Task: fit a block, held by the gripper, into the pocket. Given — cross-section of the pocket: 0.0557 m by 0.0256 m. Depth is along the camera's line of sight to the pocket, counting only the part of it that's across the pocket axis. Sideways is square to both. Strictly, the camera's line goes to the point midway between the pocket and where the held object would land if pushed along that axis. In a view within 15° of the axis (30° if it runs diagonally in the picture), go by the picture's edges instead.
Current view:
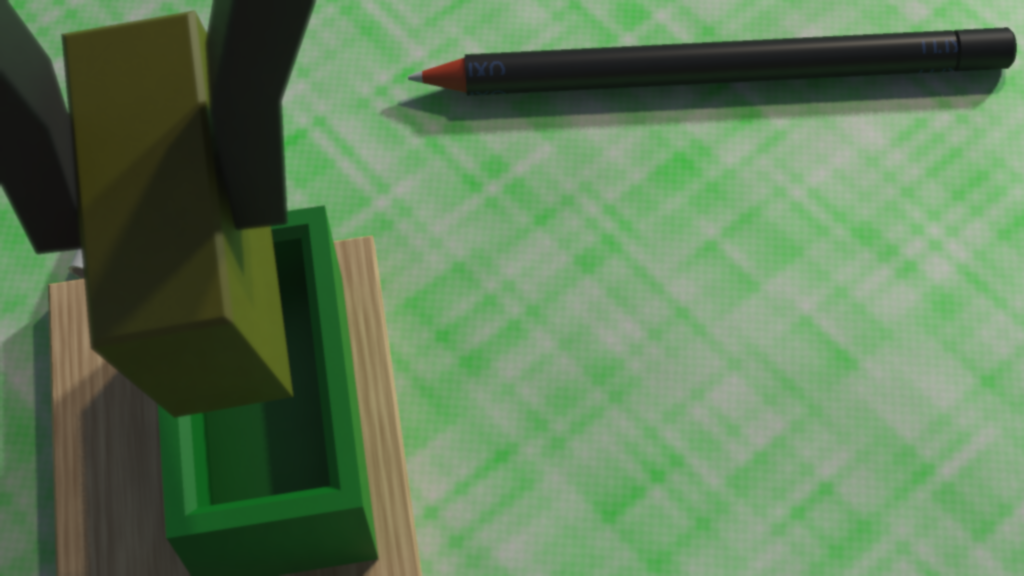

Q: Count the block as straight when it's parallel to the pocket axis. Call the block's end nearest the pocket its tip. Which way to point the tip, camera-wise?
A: Toward the camera.
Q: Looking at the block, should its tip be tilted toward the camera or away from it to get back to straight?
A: toward
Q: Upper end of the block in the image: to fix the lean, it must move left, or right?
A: right
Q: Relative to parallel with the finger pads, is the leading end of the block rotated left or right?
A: Right
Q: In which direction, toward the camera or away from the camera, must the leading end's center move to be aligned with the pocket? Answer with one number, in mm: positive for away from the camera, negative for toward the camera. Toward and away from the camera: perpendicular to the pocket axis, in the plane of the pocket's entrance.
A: -2
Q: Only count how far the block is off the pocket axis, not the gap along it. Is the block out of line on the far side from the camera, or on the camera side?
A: On the far side from the camera, 2 mm.
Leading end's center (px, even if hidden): [218, 271]
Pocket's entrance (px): [249, 362]
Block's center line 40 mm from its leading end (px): [160, 194]
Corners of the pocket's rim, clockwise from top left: [176, 251], [300, 233], [329, 482], [195, 504]
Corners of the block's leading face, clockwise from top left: [152, 156], [254, 138], [287, 393], [180, 412]
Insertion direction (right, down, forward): [0.02, 0.47, 0.88]
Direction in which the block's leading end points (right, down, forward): [0.05, 0.29, 0.96]
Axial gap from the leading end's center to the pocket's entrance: 33 mm
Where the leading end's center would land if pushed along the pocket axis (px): [249, 351]
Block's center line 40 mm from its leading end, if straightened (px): [171, 150]
